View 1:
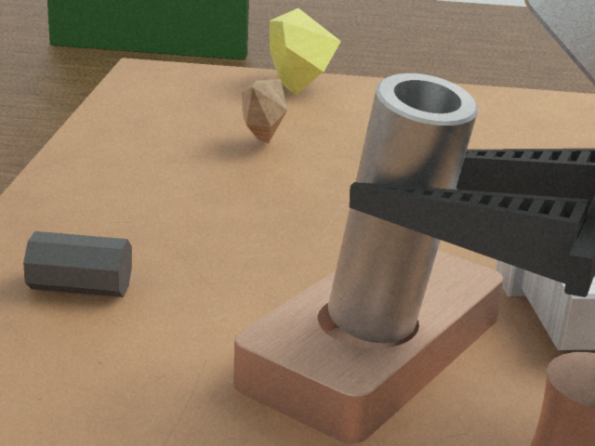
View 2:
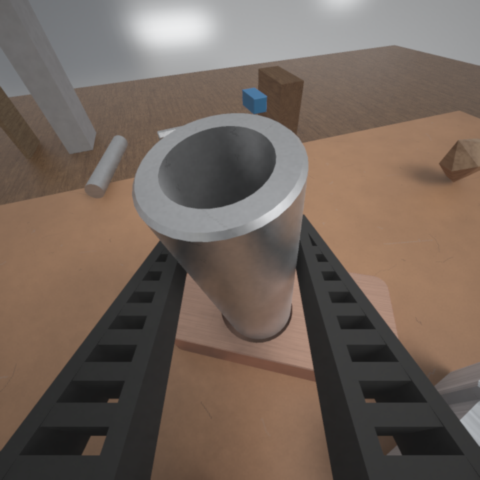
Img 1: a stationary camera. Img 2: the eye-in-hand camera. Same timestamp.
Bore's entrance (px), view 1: [368, 320]
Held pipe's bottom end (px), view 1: [372, 312]
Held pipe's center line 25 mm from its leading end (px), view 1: [386, 257]
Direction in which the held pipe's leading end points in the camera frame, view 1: [-0.15, 0.81, 0.57]
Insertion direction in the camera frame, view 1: [-0.05, 0.90, 0.43]
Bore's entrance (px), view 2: [256, 305]
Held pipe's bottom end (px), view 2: [258, 304]
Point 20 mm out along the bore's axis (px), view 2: [256, 286]
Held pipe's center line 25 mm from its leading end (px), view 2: [252, 287]
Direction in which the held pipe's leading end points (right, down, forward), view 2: [0.15, 0.52, 0.84]
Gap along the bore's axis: 3.2 mm
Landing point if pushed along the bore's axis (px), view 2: [257, 307]
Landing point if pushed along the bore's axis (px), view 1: [371, 320]

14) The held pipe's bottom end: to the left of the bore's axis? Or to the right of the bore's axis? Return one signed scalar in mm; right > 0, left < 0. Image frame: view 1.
1.1

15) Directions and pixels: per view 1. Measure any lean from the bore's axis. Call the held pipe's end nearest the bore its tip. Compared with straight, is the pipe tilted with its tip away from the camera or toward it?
It's tilted with its tip away from the camera.

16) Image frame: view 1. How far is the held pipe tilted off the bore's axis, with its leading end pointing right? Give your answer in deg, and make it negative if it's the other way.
-7

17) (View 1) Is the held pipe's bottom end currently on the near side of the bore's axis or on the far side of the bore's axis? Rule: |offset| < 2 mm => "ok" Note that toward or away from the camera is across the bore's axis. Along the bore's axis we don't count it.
ok

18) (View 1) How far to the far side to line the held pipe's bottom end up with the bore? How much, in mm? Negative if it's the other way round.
-0.4

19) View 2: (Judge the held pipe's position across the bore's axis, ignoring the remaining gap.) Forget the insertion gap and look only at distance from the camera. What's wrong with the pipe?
Too close to the camera.

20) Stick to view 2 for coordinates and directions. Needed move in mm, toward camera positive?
-0.9 mm

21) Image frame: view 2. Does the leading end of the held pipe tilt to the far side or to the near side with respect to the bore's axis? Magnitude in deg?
9 degrees to the far side

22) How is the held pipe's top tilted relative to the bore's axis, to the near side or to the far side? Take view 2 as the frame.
Near side

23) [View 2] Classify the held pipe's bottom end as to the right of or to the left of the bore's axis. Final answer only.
Right
